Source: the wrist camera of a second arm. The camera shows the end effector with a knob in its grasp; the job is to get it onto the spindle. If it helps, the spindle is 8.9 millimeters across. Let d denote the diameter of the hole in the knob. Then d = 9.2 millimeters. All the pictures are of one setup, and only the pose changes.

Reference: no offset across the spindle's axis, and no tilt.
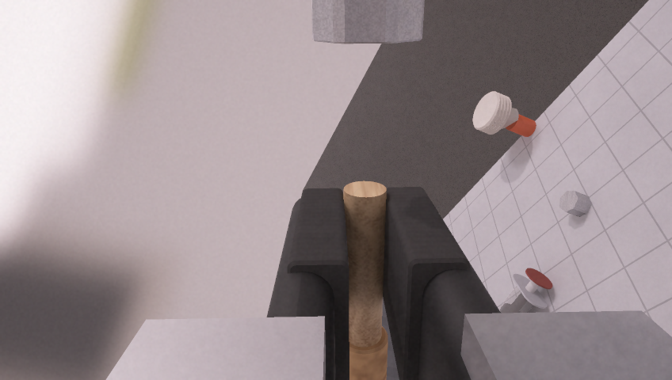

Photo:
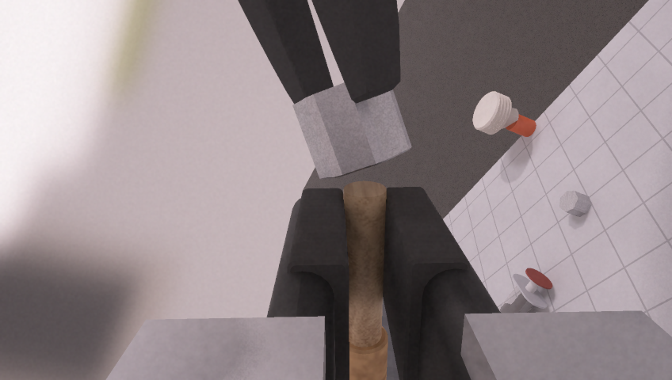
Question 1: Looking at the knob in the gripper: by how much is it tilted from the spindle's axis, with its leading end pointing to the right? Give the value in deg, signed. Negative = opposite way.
+19.9

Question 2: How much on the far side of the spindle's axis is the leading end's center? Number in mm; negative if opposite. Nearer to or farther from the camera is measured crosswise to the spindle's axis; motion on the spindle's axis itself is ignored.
0.0

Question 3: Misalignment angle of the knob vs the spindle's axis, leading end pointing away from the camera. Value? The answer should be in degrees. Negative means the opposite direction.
-12.4

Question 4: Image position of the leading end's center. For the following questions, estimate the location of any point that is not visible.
(365, 162)

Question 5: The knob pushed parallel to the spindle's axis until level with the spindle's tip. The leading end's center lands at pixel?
(365, 188)

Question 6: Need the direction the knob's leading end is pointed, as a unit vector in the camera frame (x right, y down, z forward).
[0.34, 0.93, 0.15]

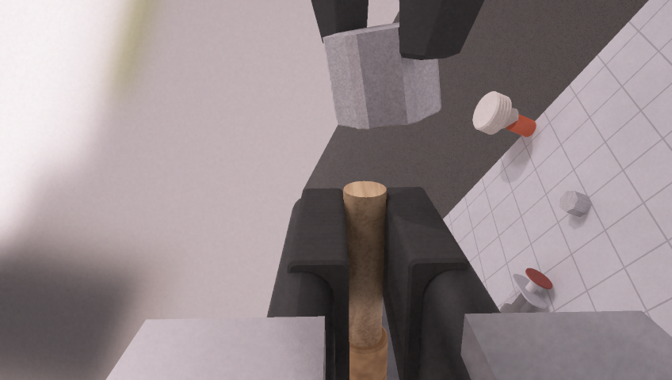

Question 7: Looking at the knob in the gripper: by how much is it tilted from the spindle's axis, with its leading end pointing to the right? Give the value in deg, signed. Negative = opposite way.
+8.5

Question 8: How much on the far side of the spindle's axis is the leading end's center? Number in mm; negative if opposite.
-1.3

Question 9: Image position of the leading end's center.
(388, 114)

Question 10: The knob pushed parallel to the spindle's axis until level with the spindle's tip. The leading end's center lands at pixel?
(385, 191)

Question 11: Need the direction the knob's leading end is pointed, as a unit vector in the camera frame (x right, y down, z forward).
[0.16, 0.91, 0.38]

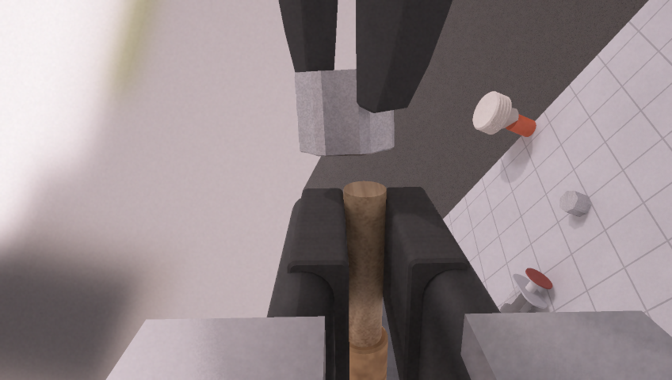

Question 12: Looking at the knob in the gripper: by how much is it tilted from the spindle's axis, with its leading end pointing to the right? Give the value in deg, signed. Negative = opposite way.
+2.4

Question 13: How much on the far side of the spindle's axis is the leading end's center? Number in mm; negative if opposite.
+3.5

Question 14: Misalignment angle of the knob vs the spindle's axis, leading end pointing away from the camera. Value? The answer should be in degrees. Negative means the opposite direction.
-7.6

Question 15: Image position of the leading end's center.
(346, 148)

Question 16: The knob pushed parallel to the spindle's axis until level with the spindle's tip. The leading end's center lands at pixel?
(347, 182)

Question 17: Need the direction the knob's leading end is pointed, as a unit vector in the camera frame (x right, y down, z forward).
[0.05, 0.96, 0.26]

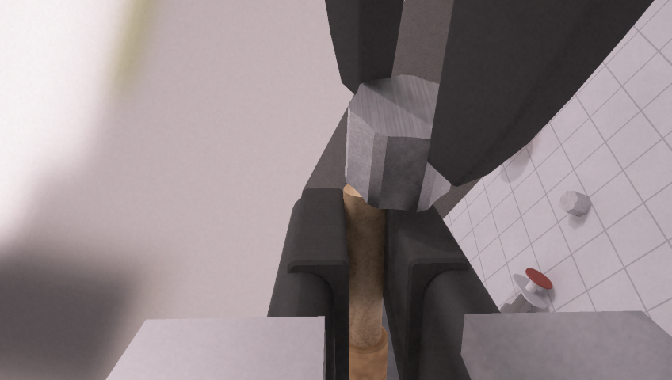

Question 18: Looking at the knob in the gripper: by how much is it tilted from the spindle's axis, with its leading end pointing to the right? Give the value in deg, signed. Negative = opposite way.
-4.1

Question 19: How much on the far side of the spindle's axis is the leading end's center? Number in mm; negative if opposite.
-6.4

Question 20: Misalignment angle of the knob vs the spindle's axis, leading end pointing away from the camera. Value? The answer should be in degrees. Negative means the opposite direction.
+20.3

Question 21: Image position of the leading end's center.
(397, 176)

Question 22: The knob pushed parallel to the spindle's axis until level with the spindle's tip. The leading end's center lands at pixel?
(396, 202)

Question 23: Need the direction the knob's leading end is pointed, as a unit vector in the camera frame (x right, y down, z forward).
[-0.03, 0.73, 0.69]

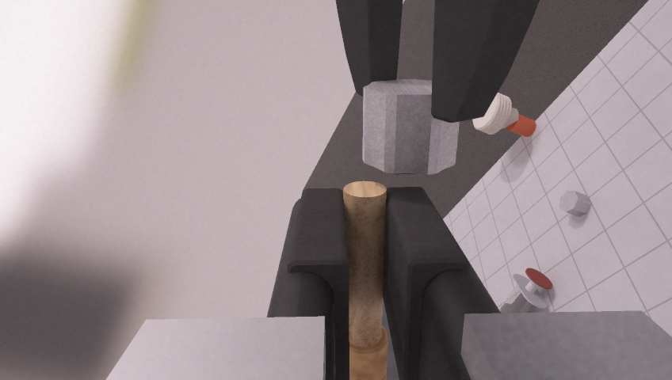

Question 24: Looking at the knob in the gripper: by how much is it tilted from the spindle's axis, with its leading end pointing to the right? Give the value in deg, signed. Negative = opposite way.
0.0

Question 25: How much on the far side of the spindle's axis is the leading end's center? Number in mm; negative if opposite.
+6.7

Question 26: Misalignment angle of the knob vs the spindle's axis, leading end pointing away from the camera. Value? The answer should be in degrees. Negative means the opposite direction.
0.0

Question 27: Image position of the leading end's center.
(408, 160)

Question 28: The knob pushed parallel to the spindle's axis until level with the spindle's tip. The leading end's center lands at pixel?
(407, 178)

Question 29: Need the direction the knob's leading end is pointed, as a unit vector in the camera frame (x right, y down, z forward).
[0.01, 0.92, 0.39]

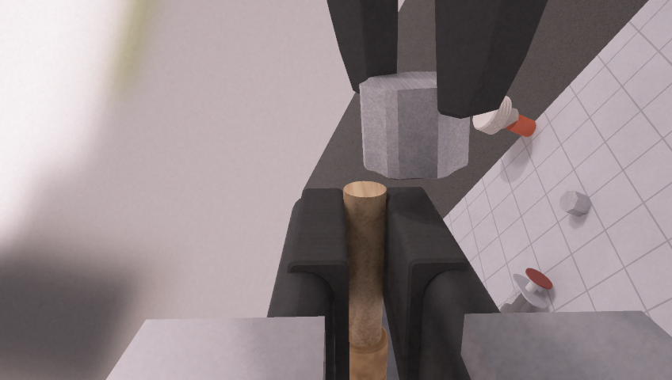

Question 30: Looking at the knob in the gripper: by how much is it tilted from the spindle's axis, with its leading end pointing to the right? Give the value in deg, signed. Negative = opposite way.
+3.5

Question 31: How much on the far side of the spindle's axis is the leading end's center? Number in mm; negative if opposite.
-2.7

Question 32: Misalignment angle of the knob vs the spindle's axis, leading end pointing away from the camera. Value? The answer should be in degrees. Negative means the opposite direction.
+0.7

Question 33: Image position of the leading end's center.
(414, 162)

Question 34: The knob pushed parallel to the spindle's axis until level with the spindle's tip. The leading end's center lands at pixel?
(412, 195)

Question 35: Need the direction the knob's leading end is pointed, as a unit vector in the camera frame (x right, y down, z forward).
[0.07, 0.92, 0.39]

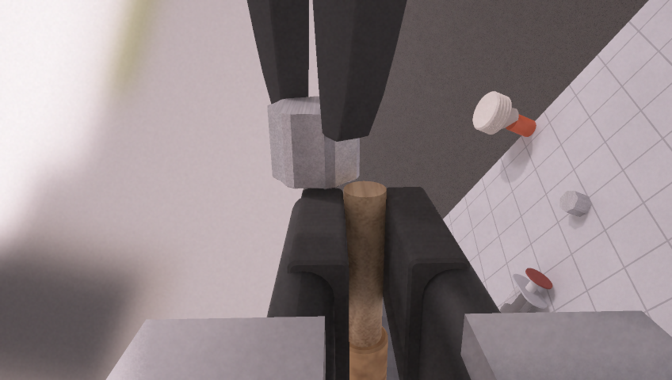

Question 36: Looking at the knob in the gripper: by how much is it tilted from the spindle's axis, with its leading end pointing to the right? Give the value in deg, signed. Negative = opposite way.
0.0

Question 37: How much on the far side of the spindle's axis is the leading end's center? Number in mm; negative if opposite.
+8.8

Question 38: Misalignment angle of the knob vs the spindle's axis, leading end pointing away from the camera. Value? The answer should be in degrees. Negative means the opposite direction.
0.0

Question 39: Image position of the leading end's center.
(316, 173)

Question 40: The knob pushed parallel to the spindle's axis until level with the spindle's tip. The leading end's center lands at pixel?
(316, 174)

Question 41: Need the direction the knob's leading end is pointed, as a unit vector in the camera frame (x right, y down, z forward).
[0.01, 0.92, 0.39]
